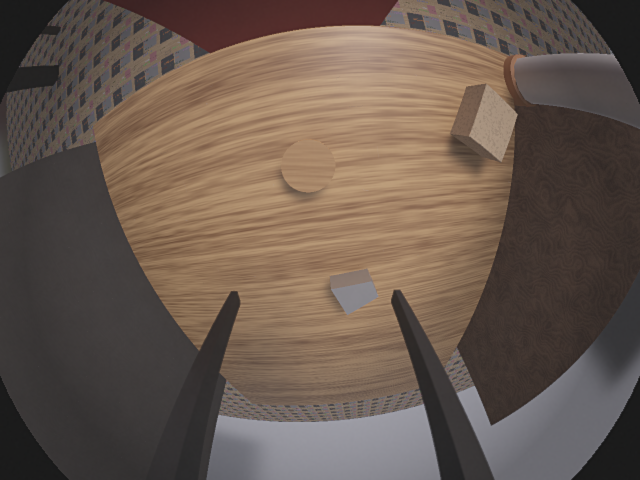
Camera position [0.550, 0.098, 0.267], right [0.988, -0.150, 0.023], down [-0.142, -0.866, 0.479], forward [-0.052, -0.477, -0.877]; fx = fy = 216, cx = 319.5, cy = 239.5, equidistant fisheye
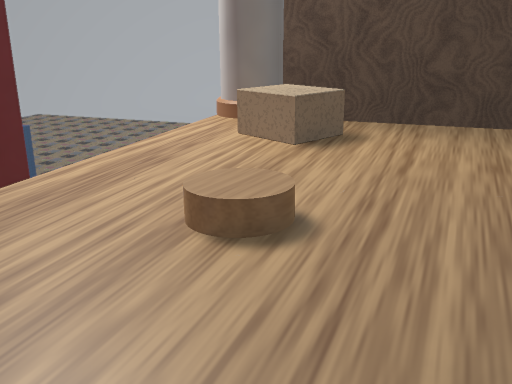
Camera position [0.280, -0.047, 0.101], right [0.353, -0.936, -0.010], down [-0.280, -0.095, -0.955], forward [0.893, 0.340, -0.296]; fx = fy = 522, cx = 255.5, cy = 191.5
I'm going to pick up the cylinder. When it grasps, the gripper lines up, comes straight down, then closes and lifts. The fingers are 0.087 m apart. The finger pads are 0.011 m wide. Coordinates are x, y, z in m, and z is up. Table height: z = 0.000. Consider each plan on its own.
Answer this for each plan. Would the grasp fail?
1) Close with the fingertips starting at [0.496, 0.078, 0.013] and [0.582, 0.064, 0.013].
No
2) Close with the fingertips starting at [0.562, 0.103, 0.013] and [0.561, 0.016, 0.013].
Yes
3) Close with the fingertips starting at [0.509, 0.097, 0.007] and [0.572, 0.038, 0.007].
No
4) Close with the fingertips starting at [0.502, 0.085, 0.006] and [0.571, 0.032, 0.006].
No
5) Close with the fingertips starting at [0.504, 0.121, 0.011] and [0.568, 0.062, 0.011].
Yes
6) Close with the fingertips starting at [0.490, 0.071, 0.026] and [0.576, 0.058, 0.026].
Yes
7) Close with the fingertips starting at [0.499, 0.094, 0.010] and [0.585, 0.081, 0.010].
Yes
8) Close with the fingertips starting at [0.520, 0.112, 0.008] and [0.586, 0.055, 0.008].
Yes
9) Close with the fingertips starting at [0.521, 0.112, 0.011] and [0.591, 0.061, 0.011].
Yes
